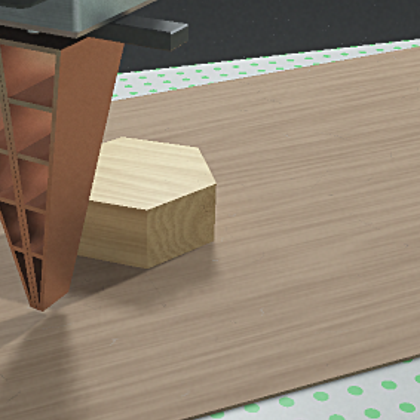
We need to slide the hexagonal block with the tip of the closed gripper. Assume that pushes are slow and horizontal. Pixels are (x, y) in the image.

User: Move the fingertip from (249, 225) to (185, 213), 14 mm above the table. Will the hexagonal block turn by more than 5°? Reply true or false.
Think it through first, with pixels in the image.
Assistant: In the image, it goes mostly left.
The center of mass is at (133, 199).
The push's line passes through the center of mass.
Pushing left, through the center of mass, slides it with almost no turn.
Answer: false
